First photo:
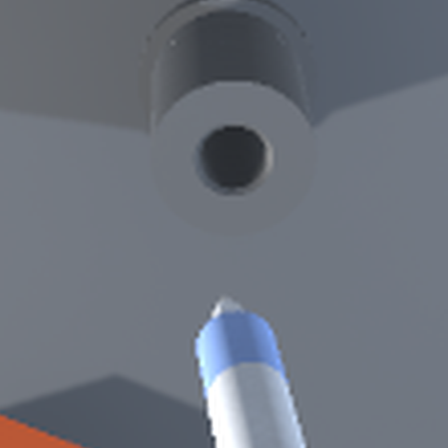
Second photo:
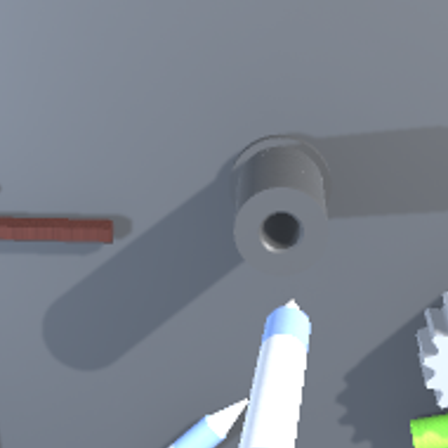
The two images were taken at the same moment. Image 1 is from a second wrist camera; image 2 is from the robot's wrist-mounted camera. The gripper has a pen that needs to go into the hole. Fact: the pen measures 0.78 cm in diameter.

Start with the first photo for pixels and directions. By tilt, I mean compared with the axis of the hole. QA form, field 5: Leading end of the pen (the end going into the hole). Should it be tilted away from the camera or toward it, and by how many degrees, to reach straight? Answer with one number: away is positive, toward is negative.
2°
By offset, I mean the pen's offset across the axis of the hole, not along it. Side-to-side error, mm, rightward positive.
-2.2 mm
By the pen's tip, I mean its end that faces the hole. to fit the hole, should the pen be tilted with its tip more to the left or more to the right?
right
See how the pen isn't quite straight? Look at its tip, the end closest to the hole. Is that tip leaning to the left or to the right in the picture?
Left
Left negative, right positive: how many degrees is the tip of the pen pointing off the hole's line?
-4°
